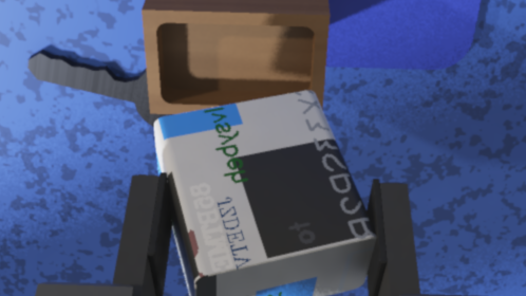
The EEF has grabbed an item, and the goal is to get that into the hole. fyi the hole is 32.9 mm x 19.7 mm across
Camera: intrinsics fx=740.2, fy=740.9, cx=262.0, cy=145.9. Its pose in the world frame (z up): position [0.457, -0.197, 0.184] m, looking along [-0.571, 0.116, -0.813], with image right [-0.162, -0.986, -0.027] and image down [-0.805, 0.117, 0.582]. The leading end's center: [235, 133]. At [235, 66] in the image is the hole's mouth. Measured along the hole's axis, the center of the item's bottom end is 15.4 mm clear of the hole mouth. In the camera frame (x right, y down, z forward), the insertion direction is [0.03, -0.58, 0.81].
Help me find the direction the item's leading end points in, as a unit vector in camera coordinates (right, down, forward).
[-0.28, -0.77, 0.57]
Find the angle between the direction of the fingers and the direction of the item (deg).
18°
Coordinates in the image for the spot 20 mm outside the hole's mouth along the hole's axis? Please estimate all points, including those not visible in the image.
[229, 118]
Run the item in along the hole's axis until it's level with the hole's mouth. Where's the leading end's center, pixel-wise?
[239, 93]
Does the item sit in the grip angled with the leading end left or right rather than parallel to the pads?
Left
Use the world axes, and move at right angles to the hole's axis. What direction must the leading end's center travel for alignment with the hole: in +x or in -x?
+x
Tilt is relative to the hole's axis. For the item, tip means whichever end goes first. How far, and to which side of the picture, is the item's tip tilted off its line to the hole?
19° to the left
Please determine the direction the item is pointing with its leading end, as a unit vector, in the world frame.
[0.34, 0.25, -0.91]
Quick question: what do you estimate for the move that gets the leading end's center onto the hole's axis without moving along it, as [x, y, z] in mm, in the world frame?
[6.7, -0.4, 0.0]
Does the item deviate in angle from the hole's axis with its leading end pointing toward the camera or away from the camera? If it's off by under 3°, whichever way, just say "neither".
Toward
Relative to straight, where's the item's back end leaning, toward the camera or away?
It's leaning away from the camera.
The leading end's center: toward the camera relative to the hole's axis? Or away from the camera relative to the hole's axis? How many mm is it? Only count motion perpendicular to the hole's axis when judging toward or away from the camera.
Away, 6.5 mm
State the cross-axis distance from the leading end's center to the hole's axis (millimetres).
6.7 mm
